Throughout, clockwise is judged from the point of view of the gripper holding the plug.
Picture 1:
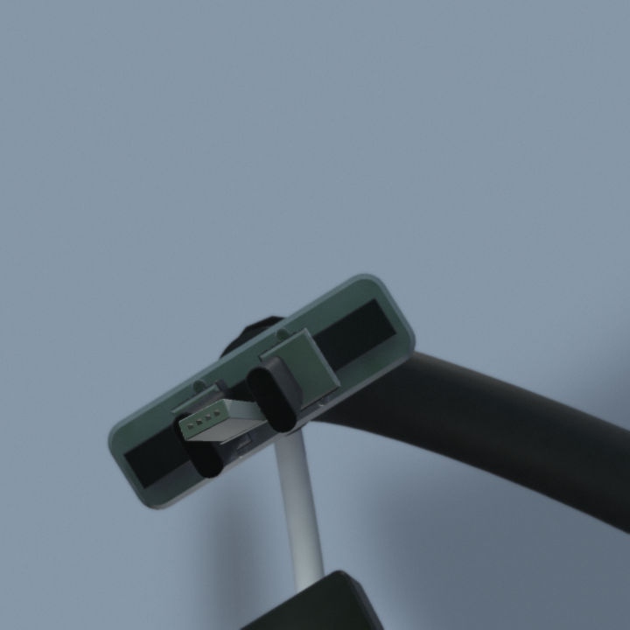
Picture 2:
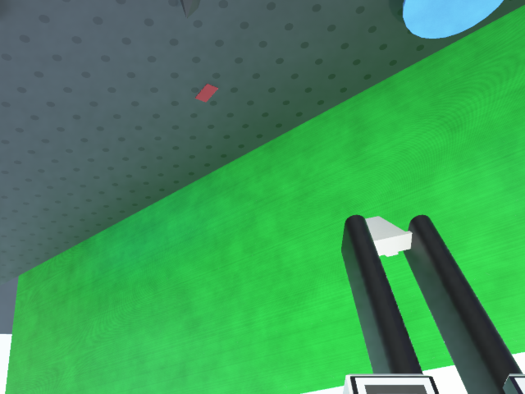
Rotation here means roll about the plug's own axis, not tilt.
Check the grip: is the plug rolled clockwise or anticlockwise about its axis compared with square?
Anticlockwise
